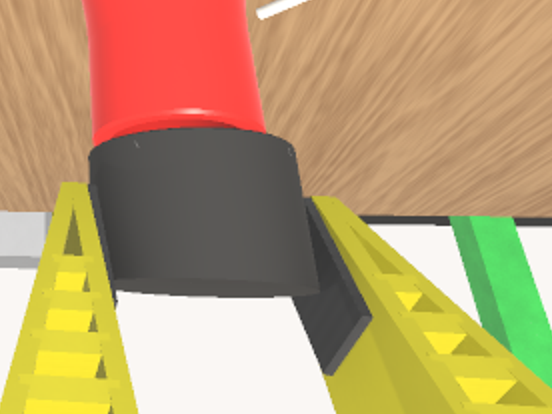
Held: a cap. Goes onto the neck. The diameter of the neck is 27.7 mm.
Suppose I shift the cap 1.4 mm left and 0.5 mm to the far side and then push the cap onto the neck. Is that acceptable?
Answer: Not yet. Swing the cap's back end 4.1 degrees to the near side, pivoting on its leading end. Then make that move, and guide it straight on.
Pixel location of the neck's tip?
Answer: [176, 143]
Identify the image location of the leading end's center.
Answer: [187, 154]
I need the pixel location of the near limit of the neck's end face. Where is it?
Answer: [173, 114]
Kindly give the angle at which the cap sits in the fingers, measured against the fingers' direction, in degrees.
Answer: 29.5 degrees
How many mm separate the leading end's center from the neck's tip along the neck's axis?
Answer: 2.1 mm
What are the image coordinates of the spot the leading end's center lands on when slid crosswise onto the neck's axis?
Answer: [178, 156]
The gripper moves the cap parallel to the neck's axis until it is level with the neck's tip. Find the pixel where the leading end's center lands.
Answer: [185, 142]
